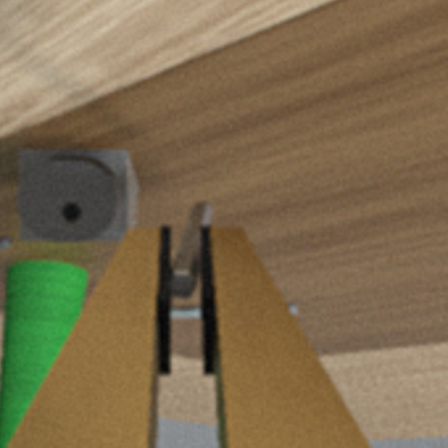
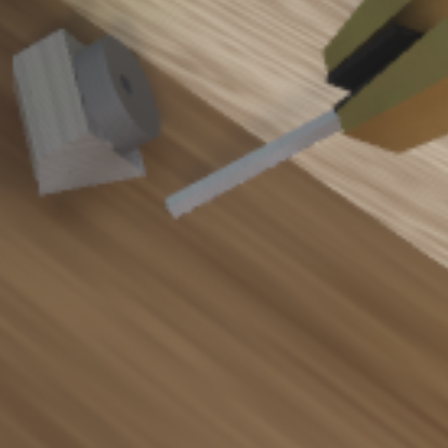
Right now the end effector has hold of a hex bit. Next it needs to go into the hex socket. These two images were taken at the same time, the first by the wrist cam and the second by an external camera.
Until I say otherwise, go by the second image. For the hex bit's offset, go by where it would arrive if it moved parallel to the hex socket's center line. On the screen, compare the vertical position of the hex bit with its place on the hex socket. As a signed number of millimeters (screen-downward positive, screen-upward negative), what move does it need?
-26.7 mm
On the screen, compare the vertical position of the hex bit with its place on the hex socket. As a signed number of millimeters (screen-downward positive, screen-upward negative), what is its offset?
+26.7 mm
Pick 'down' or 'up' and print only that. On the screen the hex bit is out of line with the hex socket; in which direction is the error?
down
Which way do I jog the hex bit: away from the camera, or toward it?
away
